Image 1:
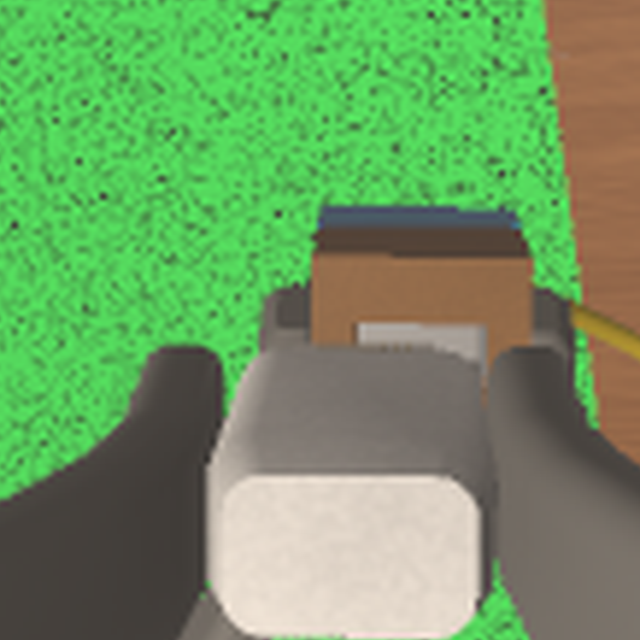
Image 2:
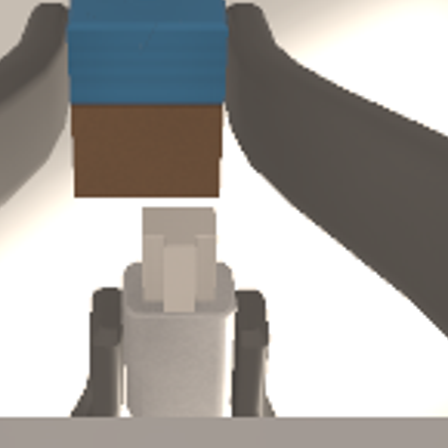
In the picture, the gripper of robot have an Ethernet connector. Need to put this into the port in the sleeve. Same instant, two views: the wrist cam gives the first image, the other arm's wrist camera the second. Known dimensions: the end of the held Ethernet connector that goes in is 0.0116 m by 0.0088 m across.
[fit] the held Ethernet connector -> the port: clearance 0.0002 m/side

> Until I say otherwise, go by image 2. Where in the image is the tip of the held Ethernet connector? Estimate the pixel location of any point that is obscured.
(179,220)
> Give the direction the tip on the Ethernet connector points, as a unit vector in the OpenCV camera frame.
[-0.01, -0.83, -0.56]
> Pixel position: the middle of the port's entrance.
(147,152)
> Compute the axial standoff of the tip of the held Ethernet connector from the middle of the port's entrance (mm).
15.6 mm
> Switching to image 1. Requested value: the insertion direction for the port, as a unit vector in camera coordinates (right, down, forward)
[0.01, -0.28, 0.96]
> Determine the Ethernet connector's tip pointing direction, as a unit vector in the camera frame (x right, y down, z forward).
[0.02, -0.25, 0.97]
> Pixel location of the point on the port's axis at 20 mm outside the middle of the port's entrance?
(425,419)
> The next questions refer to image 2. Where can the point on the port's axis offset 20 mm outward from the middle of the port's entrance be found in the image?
(147,250)
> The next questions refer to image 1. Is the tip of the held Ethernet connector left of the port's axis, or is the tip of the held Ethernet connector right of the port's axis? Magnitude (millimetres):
left, 5.0 mm
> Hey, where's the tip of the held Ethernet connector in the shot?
(365,381)
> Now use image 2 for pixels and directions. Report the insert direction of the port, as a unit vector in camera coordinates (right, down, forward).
[0.00, -0.84, -0.54]
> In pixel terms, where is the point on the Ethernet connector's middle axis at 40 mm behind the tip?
(177,382)
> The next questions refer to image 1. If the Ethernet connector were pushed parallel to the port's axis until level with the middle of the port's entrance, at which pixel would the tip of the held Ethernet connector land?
(366,339)
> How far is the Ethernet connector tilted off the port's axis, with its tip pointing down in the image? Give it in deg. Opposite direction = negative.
1
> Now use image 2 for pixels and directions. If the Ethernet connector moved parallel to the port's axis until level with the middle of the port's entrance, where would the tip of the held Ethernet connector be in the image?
(180,143)
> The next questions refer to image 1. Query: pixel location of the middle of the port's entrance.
(420,361)
